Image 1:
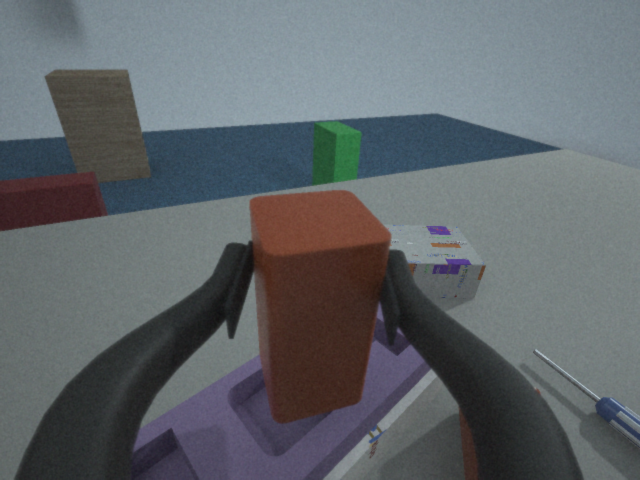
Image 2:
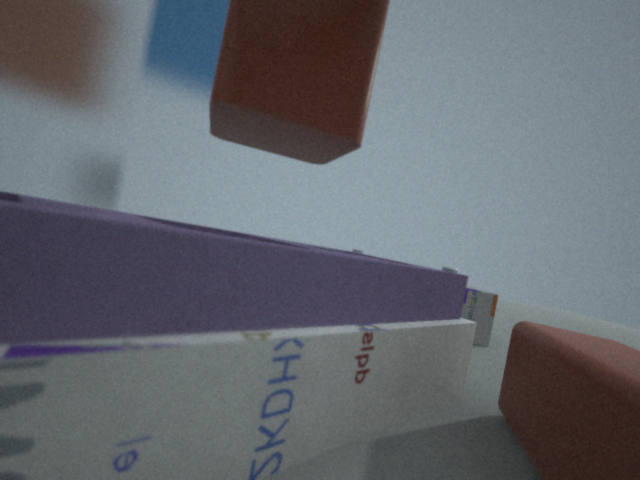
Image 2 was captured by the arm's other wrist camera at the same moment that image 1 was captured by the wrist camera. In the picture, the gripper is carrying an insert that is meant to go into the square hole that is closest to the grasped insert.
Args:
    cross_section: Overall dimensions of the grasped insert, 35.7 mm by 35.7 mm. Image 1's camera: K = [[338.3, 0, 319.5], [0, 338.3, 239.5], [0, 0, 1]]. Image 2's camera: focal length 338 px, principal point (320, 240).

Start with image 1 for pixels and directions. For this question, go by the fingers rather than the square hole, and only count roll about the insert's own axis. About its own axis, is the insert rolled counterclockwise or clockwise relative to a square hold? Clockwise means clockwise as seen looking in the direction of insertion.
Counterclockwise

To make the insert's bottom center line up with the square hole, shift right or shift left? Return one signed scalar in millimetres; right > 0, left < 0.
-11.4

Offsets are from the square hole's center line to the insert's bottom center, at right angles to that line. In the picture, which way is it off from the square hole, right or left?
right

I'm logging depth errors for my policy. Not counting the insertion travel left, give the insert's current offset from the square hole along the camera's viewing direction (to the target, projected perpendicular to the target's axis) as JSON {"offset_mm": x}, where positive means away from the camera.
{"offset_mm": -7.4}

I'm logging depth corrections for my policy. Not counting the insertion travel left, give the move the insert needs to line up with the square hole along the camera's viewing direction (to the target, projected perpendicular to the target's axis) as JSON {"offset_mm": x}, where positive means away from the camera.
{"offset_mm": 7.4}

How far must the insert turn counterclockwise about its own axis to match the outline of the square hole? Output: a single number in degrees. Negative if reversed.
+25

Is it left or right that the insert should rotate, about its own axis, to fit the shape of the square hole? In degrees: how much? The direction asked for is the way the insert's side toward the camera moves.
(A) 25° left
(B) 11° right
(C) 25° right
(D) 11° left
C

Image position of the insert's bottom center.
(308, 373)

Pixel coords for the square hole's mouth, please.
(282, 398)

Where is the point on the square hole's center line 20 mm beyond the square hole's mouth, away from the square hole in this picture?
(281, 370)

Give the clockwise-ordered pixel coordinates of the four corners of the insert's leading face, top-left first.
(258, 348), (334, 333), (366, 401), (273, 426)

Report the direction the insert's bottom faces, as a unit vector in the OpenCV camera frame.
[-0.05, 0.85, 0.52]

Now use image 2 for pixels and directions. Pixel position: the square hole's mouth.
(222, 232)

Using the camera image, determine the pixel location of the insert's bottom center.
(278, 140)

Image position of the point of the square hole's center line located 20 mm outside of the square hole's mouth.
(236, 163)

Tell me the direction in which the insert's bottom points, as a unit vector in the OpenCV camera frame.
[-0.19, 0.98, 0.01]

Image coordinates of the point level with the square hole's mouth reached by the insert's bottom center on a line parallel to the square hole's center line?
(259, 239)

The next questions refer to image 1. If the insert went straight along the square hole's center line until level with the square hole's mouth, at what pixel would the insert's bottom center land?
(307, 412)
